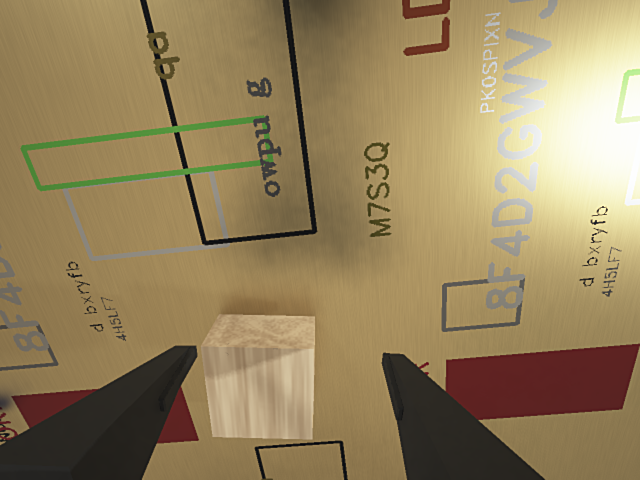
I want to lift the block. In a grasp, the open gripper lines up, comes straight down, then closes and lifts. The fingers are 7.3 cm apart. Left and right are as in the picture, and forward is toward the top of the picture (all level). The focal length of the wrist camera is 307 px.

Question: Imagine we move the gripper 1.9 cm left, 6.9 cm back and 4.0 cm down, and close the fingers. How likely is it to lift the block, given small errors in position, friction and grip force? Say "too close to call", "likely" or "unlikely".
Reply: likely

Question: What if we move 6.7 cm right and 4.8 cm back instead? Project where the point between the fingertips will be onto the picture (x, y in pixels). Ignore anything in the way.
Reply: (443, 442)

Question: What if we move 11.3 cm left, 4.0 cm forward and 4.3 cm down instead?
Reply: (65, 224)
